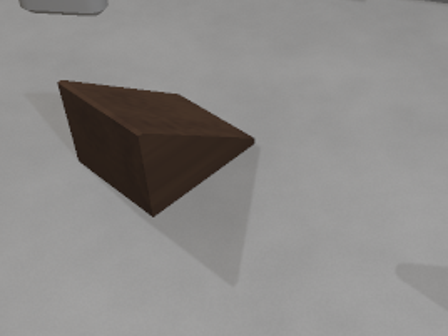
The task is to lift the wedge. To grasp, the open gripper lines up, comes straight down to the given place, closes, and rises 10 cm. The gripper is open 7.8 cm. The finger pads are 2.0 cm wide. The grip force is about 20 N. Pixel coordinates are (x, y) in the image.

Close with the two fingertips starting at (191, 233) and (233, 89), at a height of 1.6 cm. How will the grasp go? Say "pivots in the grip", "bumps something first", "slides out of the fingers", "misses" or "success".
slides out of the fingers
